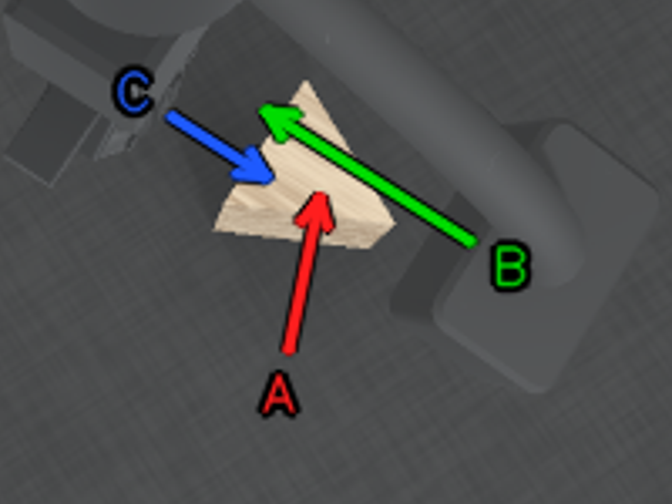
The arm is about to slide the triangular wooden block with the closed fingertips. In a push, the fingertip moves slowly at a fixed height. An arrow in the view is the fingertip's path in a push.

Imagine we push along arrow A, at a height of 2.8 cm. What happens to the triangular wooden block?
It slides, and turns counterclockwise by about 30° (seen from above).
